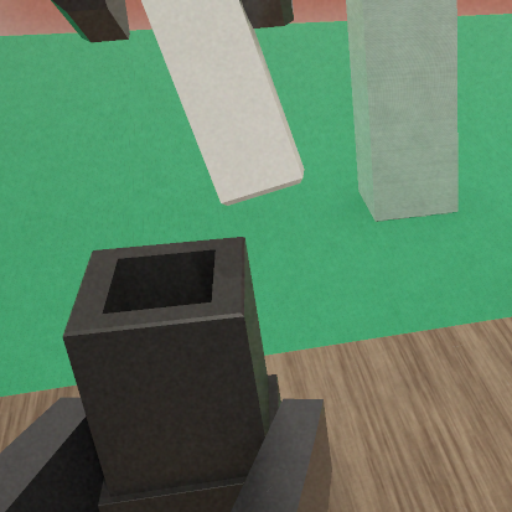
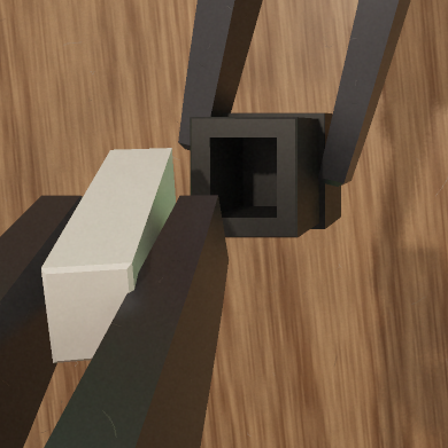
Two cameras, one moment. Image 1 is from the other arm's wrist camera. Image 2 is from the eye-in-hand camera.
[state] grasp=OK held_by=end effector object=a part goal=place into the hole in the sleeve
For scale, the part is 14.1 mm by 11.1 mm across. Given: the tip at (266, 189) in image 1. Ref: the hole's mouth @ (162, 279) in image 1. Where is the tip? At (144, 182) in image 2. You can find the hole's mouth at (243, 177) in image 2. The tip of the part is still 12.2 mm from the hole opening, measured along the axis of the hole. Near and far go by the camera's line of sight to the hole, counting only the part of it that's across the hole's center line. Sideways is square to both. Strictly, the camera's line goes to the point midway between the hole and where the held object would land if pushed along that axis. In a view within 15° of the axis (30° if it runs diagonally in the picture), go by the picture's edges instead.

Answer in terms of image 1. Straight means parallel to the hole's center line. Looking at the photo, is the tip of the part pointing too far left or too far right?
It's pointing too far right.
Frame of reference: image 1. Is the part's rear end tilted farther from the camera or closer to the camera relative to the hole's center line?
Farther
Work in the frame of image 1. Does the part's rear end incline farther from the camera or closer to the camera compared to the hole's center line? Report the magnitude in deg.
17° farther
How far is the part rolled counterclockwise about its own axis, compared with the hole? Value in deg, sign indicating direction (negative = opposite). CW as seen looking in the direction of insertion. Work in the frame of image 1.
0
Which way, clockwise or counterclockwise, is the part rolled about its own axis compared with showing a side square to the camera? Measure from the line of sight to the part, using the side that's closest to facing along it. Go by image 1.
Clockwise
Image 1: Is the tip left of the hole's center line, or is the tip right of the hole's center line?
Right
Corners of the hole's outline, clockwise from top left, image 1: (117, 258), (215, 249), (211, 302), (102, 314)
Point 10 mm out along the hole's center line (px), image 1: (148, 215)
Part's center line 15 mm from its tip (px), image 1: (226, 82)
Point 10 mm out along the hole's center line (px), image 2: (230, 180)
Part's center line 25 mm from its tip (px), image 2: (125, 231)
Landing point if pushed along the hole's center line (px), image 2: (166, 178)
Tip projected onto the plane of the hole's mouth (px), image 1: (277, 267)
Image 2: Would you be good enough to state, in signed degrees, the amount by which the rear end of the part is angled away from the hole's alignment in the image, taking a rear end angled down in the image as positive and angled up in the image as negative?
+18°
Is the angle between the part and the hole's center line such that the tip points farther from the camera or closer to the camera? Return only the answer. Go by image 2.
Farther
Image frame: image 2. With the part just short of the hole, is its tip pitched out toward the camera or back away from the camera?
Back away from the camera
